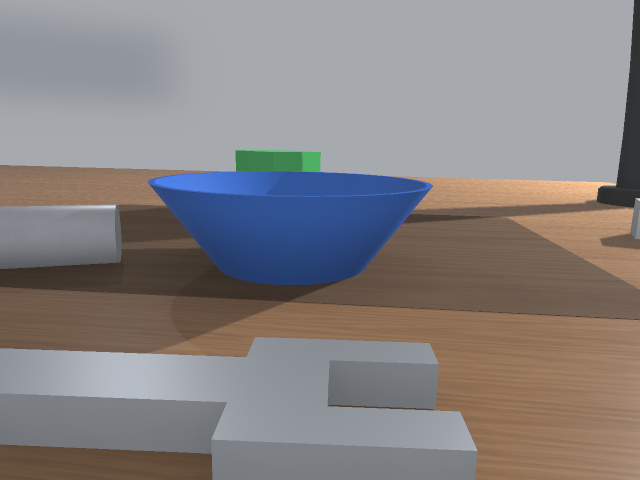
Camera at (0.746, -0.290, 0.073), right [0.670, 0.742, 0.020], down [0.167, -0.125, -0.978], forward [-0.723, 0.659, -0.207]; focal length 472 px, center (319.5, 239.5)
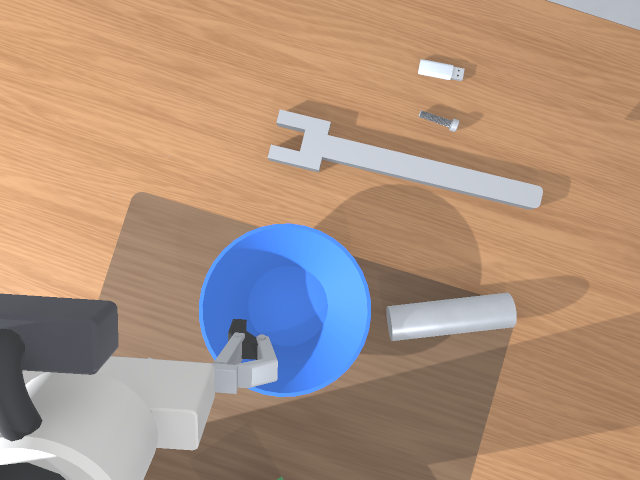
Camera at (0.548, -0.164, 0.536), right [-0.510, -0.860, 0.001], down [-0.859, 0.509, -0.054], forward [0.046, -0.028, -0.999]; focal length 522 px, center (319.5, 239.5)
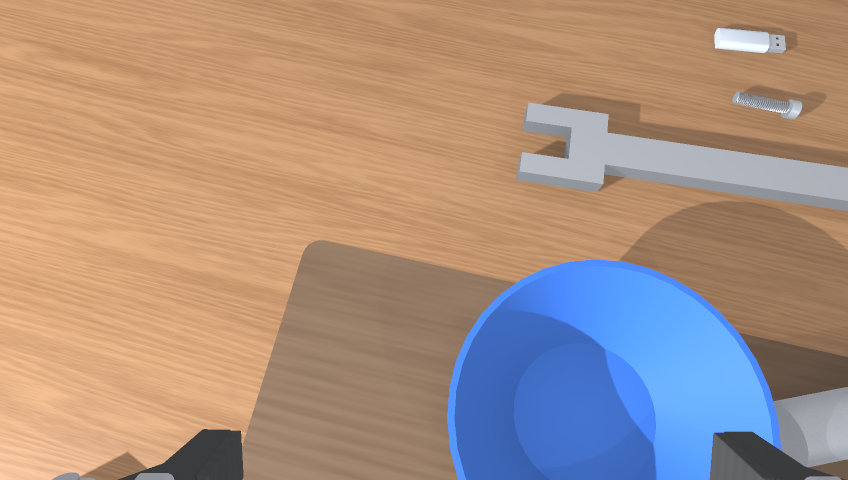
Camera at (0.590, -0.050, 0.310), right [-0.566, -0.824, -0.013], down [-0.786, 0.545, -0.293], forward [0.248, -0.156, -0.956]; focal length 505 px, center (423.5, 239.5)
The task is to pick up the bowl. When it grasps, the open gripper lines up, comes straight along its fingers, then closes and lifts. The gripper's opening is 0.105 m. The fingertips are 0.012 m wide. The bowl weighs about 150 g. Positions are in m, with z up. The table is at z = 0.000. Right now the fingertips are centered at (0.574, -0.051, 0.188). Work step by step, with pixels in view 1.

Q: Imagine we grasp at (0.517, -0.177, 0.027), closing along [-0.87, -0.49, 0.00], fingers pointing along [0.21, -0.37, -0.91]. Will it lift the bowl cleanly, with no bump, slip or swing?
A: Open fingertips: (106, 219) and (278, 234)
Their height above the table: 0.027 m
Way in: a finger hits the solid steel rod at (116, 204).
Answer: No
